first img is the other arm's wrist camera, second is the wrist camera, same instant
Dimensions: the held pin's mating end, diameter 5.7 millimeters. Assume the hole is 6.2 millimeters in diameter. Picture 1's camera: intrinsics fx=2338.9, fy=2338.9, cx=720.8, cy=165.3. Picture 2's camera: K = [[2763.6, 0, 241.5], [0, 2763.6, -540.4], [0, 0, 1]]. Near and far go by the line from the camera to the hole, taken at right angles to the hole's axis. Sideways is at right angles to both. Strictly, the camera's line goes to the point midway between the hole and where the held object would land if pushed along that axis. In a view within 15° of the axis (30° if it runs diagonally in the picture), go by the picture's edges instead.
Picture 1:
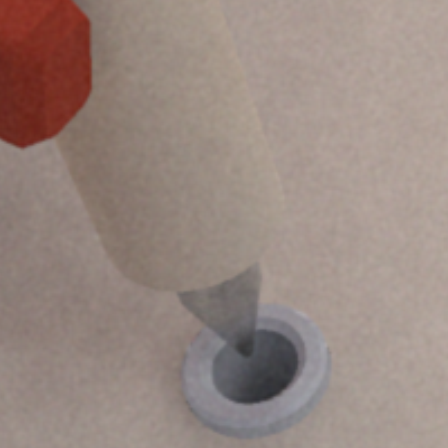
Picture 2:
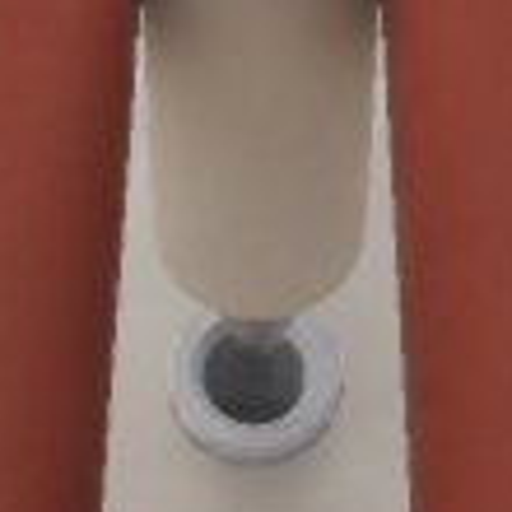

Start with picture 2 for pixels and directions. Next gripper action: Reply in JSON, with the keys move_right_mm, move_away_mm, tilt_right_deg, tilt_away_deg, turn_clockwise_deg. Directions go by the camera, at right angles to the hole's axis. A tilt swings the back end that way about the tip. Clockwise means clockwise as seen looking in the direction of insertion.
{"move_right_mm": -0.2, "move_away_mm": -0.1, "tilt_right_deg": 0, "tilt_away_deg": 0, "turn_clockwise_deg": 0}
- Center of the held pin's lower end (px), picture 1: [246, 352]
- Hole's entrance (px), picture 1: [252, 361]
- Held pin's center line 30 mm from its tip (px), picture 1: [139, 79]
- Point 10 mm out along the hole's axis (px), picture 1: [220, 281]
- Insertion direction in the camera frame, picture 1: [0.06, 0.60, 0.79]
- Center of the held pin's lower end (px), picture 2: [257, 357]
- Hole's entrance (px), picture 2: [254, 370]
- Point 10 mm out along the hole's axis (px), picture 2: [255, 288]
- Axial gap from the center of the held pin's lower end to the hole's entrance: 2 mm
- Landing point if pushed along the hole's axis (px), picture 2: [257, 369]
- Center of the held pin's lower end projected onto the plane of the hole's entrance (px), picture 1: [251, 363]
